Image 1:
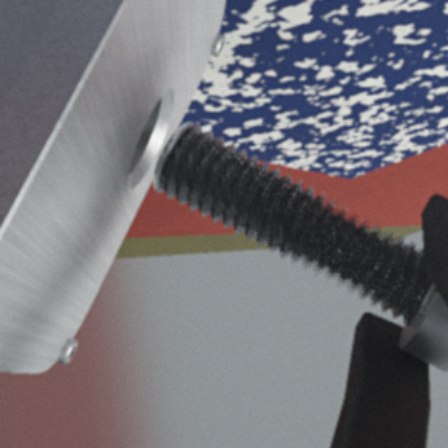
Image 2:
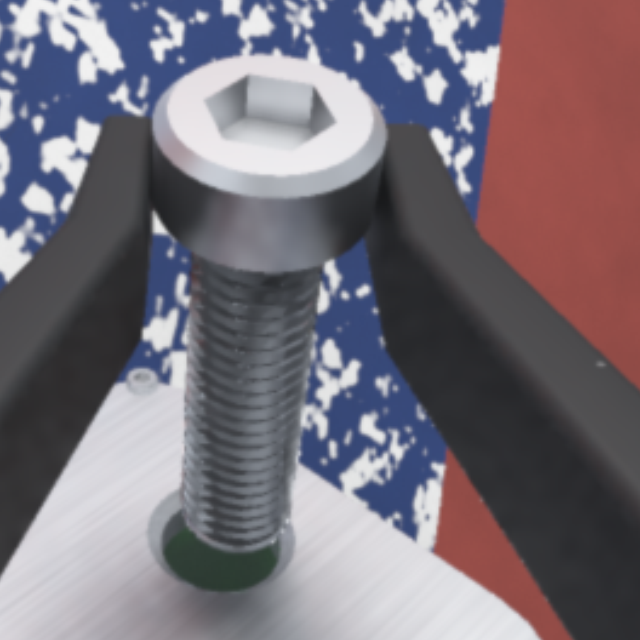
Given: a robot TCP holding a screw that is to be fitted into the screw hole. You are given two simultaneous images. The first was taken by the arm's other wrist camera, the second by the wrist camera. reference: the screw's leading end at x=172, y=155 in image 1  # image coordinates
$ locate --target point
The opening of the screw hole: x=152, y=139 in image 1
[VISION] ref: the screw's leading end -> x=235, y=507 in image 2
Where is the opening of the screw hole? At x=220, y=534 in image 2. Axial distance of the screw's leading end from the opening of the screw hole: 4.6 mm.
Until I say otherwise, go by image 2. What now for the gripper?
Swing the screw's tail end 9° to the far side, pivoting on its leading end. Move the screw 1.8 mm left and 1.0 mm to the near side. Then slide it straight in.
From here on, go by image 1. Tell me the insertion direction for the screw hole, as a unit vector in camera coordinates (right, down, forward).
[-0.91, -0.40, -0.14]
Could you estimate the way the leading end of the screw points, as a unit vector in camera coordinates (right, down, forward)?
[-0.88, -0.47, -0.02]
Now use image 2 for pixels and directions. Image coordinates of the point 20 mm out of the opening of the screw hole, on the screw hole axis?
x=226, y=429
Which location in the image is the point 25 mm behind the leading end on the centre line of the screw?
x=245, y=392
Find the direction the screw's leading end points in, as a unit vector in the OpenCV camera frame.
[0.01, 0.78, 0.63]
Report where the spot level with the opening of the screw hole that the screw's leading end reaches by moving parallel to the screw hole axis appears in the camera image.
x=233, y=529
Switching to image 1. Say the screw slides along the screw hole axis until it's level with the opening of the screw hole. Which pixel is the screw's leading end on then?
x=151, y=145
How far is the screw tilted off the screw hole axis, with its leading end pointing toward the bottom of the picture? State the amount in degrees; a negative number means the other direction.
-4
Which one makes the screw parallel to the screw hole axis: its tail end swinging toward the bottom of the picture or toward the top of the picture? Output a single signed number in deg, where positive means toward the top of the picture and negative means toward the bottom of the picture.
4
